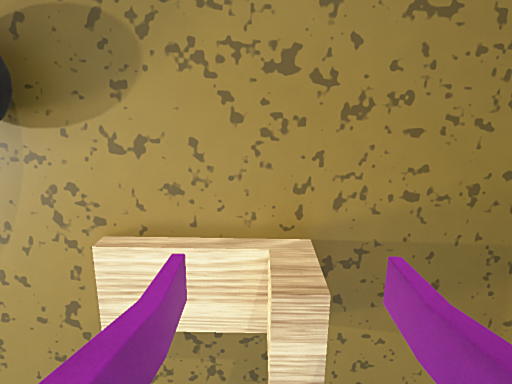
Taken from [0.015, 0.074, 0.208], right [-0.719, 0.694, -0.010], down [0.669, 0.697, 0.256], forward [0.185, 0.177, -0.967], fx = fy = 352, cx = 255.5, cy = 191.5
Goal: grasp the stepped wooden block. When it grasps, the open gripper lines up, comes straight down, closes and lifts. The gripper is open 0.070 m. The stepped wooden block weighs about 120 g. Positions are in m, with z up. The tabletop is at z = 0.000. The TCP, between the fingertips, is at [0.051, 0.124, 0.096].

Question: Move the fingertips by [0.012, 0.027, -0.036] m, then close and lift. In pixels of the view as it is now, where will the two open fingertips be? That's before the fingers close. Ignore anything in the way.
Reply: [226, 294] and [375, 297]

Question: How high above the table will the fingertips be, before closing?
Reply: 0.060 m

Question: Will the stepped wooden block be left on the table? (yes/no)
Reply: no

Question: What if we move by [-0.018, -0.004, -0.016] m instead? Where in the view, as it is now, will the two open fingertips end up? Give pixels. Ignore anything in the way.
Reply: [218, 221] and [401, 223]

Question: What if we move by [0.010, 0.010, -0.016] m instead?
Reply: [194, 290] and [367, 293]

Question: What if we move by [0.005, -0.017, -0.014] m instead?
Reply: [153, 238] and [335, 241]

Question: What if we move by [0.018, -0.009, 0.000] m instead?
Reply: [132, 292] and [329, 296]
